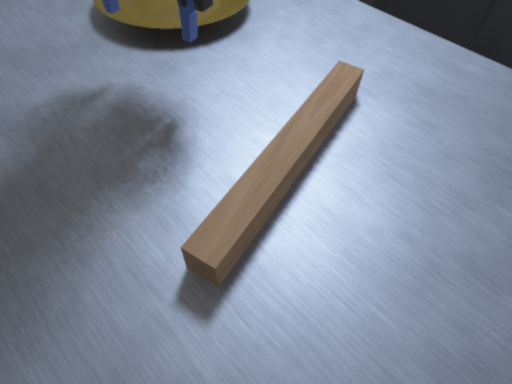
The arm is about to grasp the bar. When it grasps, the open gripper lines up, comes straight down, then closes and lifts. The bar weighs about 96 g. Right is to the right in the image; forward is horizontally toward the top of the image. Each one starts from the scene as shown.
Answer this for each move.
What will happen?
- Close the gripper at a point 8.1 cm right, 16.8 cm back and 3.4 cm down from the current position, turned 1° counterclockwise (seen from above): It's held firmly, and lifts cleanly.
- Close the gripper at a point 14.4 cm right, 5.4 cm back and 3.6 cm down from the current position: It's held firmly, and lifts cleanly.
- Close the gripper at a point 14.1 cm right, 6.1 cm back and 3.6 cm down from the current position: It's held firmly, and lifts cleanly.
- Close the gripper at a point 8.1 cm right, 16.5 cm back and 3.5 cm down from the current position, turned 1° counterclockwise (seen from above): It's held firmly, and lifts cleanly.
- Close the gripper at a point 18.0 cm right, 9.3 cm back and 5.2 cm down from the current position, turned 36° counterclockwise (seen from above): A finger hits the bar on the way in.
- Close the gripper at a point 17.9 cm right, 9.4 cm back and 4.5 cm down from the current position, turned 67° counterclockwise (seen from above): The fingers miss it, and close on air.
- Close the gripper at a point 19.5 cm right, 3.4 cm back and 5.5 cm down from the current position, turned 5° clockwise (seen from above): A finger hits the bar on the way in.
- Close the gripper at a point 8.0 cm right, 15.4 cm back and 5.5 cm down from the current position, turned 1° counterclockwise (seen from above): It's held firmly, and lifts cleanly.
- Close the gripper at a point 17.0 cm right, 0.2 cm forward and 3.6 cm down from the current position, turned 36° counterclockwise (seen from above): It slips out as the fingers close.
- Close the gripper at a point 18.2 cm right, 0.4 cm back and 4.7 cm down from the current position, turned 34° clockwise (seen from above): It slips out as the fingers close.
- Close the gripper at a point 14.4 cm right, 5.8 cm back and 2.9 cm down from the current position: The fingers miss it, and close on air.
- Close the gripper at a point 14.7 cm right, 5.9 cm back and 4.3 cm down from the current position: It's held firmly, and lifts cleanly.
